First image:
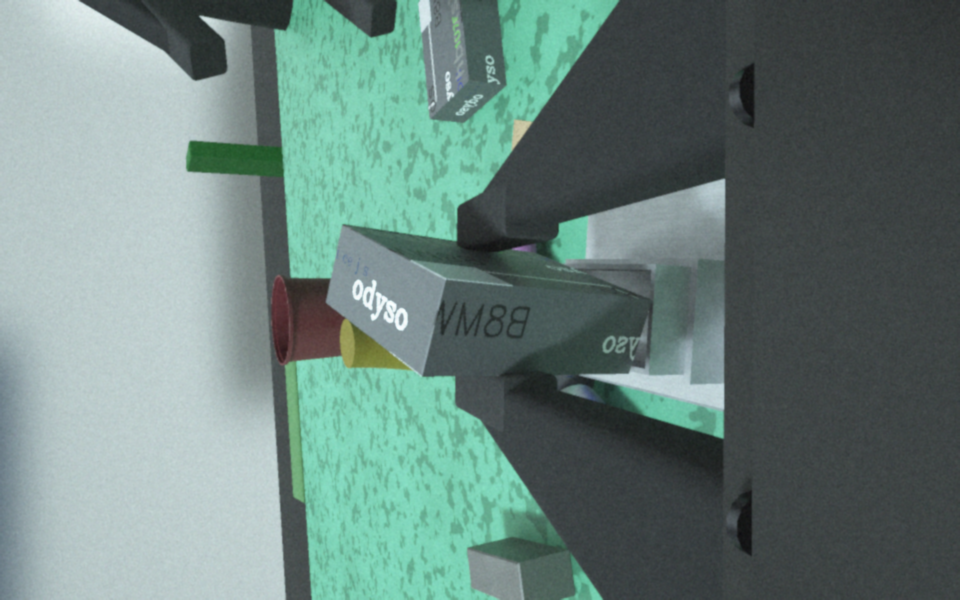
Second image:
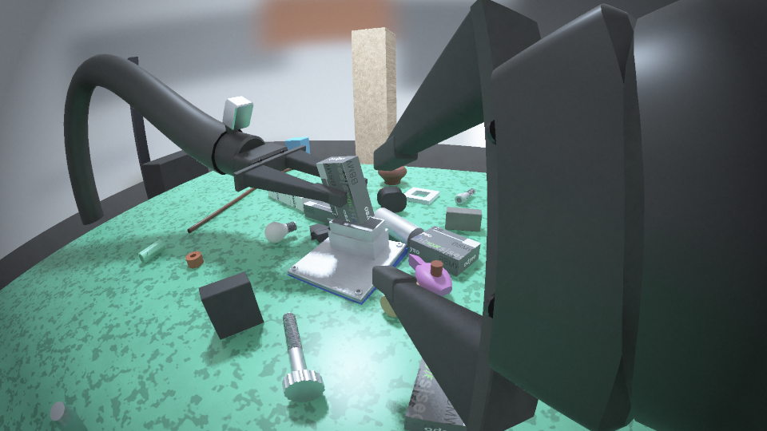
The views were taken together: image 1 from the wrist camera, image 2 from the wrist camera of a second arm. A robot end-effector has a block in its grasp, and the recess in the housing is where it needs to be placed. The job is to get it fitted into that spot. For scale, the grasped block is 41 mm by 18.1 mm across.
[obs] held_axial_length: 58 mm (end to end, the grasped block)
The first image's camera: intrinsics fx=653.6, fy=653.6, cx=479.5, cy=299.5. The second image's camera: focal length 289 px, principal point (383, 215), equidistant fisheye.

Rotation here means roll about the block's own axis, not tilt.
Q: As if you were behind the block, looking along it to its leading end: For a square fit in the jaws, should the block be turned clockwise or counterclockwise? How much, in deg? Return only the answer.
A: 18° counterclockwise
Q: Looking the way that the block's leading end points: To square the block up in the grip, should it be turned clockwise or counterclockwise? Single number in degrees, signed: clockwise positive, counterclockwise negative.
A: -18
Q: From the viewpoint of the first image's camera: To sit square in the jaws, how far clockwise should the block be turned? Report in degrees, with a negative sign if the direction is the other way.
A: -18
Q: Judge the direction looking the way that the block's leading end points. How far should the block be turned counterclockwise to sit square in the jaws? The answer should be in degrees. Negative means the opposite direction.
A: 18
